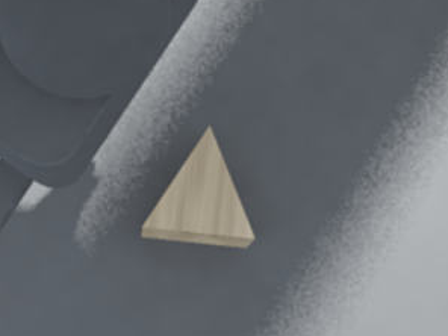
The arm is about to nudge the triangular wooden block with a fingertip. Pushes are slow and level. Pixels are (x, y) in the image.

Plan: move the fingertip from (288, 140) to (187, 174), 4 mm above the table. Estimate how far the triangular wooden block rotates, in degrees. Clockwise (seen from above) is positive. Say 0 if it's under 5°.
-43
